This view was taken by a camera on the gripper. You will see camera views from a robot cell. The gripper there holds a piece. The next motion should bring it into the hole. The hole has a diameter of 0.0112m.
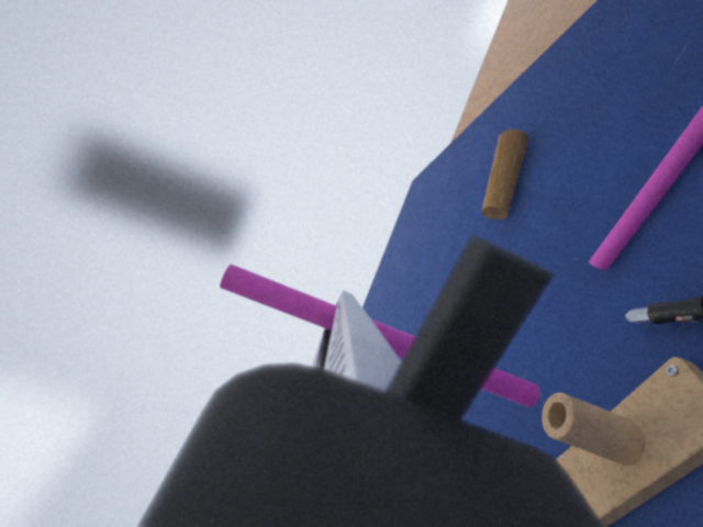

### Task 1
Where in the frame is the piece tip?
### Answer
[530, 395]
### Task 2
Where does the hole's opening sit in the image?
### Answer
[556, 415]
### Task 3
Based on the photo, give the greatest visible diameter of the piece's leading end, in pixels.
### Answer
24 px
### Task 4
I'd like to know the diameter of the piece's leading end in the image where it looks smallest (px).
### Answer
17 px
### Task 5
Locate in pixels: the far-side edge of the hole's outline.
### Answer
[548, 411]
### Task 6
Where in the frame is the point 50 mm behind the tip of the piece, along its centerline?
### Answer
[428, 355]
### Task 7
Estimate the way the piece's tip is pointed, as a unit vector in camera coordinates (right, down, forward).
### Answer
[0.92, 0.38, 0.13]
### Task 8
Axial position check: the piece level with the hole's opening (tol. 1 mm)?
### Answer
No
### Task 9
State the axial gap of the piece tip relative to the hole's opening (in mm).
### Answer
13.7 mm
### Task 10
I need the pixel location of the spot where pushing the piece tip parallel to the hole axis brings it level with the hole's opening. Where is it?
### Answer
[559, 406]
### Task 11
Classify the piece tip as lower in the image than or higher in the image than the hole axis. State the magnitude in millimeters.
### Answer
Higher, 4.0 mm
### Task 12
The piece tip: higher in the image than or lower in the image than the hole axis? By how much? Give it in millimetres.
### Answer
Higher, 4.0 mm
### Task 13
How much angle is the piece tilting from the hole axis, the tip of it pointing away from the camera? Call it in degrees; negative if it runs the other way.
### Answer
6
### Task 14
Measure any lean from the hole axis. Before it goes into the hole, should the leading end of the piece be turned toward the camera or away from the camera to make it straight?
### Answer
toward
